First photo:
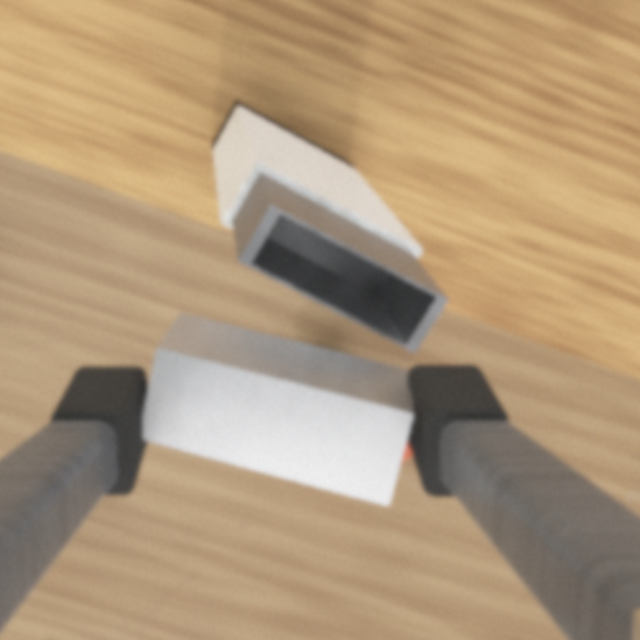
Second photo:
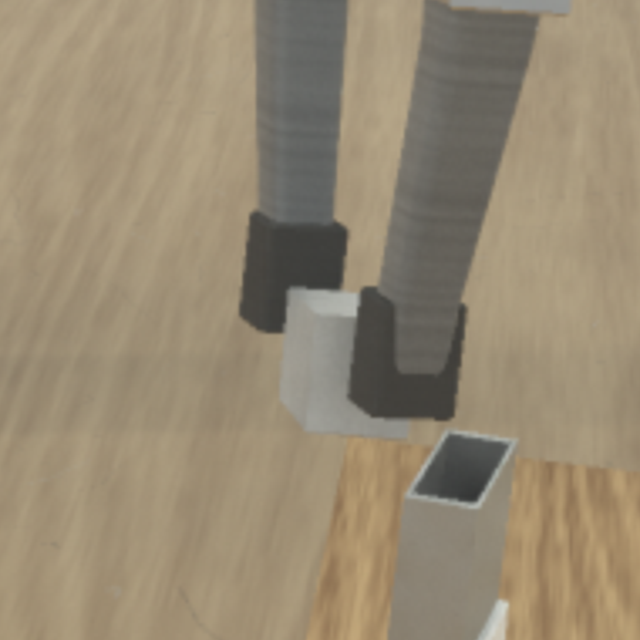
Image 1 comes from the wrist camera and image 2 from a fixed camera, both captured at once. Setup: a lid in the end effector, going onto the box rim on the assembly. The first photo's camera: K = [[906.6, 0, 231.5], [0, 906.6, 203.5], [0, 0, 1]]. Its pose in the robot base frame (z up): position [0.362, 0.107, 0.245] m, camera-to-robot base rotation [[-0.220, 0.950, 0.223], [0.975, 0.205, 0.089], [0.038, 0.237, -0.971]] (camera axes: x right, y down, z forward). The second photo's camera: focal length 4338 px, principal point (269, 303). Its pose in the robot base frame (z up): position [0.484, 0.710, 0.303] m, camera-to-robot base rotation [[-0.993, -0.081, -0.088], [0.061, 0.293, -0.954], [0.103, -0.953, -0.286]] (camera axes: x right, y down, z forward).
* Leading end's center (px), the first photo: (283, 381)
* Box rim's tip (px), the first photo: (344, 280)
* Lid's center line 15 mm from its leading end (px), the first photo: (273, 422)
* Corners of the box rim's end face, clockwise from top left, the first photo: (270, 204), (449, 299), (415, 353), (238, 261)
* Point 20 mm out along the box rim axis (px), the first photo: (368, 327)
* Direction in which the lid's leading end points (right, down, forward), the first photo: [0.15, -0.19, 0.97]
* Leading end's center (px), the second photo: (341, 419)
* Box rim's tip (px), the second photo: (462, 467)
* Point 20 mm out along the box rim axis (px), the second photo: (479, 331)
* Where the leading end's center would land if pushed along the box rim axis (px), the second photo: (338, 444)
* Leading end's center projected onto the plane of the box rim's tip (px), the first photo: (281, 371)

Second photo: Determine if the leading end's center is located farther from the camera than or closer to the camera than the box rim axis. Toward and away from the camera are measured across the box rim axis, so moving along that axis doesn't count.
Farther

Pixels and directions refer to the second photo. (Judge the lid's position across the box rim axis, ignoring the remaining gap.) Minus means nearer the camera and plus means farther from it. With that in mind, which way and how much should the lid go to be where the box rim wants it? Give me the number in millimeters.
-3.9 mm

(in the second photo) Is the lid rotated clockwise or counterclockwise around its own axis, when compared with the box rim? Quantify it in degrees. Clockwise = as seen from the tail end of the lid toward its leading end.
Counterclockwise, 17 degrees

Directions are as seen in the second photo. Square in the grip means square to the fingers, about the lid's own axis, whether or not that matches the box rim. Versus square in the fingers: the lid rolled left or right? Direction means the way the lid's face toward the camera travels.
Left

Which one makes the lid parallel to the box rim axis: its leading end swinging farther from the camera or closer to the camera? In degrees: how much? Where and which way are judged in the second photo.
Farther, 11 degrees

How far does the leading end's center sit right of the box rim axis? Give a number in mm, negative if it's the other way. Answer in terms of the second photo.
-17.7

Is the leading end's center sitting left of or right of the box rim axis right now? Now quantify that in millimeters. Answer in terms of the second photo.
Left, 17.7 mm

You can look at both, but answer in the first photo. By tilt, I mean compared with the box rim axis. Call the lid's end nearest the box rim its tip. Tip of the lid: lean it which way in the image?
Left

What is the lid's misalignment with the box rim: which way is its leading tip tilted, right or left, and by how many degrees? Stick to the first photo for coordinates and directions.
Right, 10 degrees

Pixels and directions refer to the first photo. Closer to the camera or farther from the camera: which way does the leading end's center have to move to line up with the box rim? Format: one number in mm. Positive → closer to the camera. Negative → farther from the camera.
11.3

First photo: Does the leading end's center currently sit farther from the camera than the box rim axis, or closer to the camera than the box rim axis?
Farther
